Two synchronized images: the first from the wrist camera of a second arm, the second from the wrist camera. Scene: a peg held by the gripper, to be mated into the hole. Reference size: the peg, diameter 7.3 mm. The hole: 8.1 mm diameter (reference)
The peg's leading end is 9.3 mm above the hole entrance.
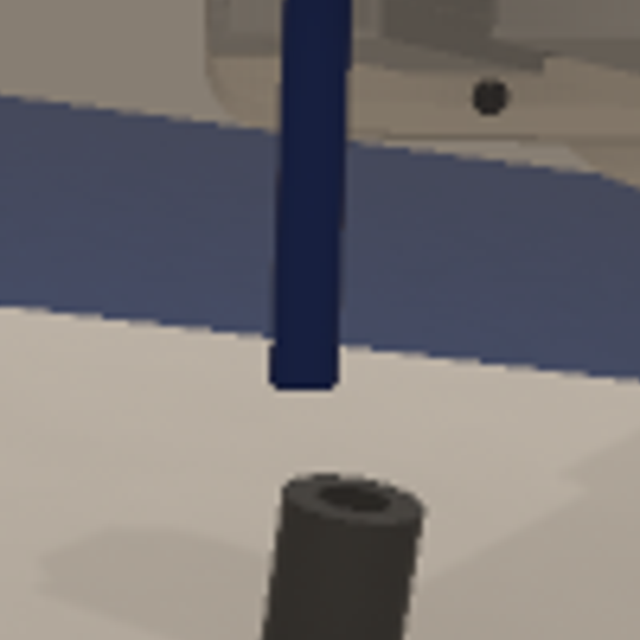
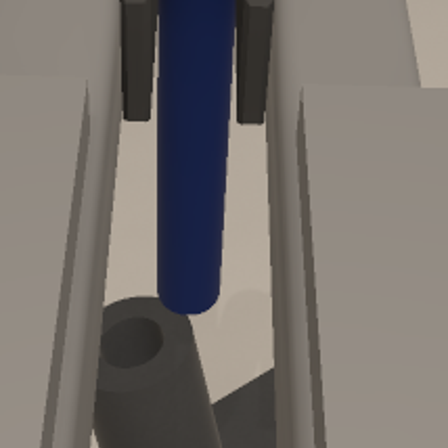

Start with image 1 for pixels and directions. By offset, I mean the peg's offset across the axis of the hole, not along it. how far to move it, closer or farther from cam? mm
closer, 5.7 mm

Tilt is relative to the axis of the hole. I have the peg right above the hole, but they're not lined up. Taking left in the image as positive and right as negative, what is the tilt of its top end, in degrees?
6°

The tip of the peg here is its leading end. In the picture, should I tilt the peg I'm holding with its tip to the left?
Yes

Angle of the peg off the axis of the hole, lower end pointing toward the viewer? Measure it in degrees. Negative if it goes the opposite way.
14

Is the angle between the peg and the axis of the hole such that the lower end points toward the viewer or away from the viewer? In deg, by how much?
14° toward
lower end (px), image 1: (303, 389)
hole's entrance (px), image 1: (353, 498)
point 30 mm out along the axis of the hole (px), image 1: (396, 222)
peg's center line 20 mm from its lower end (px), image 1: (310, 200)
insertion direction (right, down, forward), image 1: [-0.16, 0.92, 0.35]
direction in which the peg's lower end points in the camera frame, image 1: [-0.04, 0.99, 0.13]
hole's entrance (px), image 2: (131, 342)
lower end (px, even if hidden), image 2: (188, 291)
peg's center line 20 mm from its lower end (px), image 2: (191, 177)
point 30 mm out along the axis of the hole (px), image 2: (77, 149)
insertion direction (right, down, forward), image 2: [0.18, 0.86, 0.48]
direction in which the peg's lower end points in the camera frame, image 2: [-0.02, 0.78, 0.63]
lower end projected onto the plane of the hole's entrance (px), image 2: (202, 348)
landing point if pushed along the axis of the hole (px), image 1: (291, 472)
